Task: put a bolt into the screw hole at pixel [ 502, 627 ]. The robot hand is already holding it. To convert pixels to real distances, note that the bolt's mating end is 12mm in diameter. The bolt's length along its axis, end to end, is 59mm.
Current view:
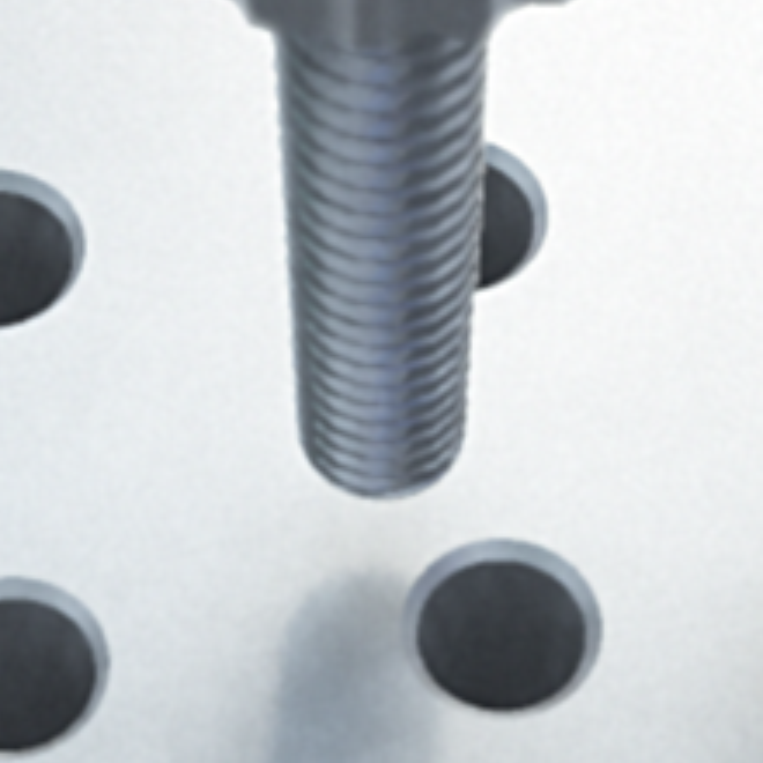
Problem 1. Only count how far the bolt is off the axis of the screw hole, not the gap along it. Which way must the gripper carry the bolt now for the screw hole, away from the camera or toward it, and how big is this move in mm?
Toward the camera, 10.0 mm.
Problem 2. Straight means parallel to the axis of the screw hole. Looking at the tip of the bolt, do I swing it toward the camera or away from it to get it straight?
Away
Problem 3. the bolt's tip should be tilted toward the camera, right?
no
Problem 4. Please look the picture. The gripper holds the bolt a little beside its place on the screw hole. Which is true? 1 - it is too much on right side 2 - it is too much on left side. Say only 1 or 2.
2
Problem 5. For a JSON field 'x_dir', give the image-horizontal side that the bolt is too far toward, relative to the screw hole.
left
